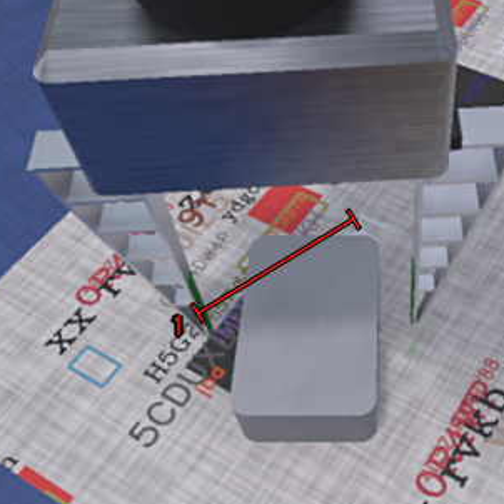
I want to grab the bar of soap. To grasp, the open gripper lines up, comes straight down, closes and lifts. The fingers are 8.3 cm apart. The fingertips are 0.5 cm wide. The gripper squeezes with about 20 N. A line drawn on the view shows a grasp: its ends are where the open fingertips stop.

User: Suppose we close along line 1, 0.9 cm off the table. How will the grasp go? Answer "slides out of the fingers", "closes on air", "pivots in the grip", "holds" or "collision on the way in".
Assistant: slides out of the fingers
